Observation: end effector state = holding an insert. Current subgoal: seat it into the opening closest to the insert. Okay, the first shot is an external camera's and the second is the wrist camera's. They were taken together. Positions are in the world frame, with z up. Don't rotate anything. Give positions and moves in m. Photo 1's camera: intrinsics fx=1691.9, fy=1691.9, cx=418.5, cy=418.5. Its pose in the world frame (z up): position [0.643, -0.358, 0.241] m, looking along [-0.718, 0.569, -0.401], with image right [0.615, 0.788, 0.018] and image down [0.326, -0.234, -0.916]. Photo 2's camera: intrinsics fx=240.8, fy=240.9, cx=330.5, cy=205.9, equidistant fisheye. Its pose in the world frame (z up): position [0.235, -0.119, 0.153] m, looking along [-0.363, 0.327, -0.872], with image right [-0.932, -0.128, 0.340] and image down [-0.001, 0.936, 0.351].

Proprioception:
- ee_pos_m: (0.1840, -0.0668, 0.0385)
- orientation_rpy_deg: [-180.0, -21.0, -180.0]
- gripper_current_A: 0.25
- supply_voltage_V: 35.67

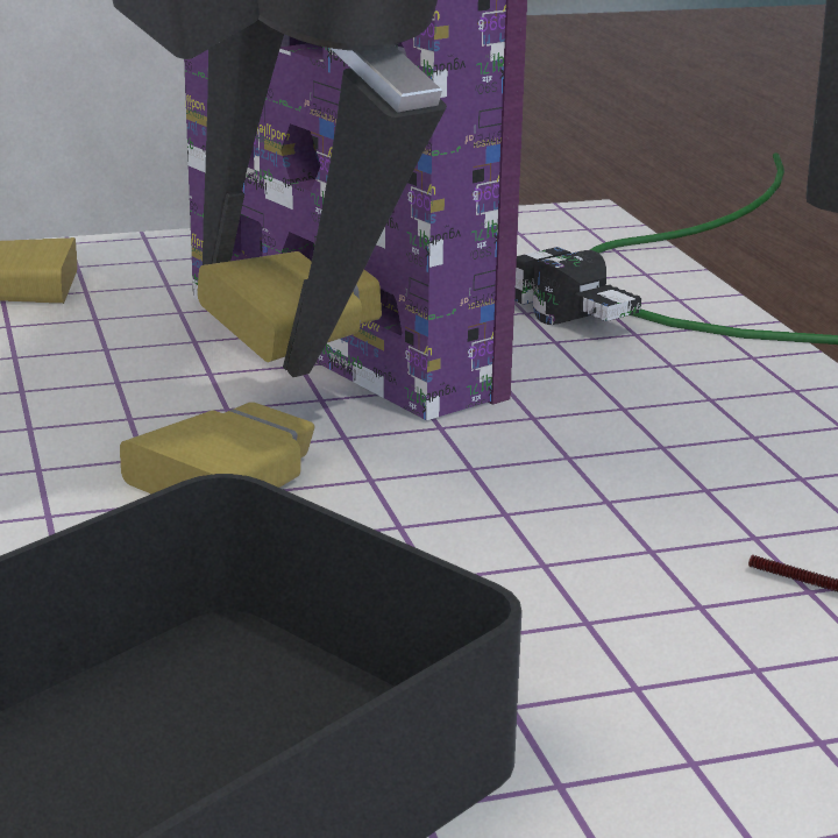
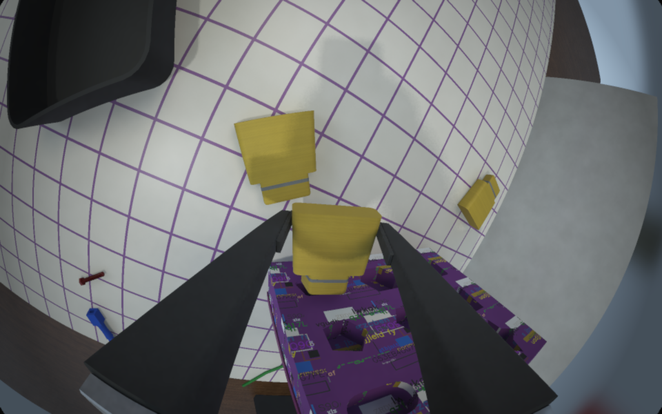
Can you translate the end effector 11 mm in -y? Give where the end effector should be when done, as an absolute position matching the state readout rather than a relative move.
(0.1840, -0.0778, 0.0385)
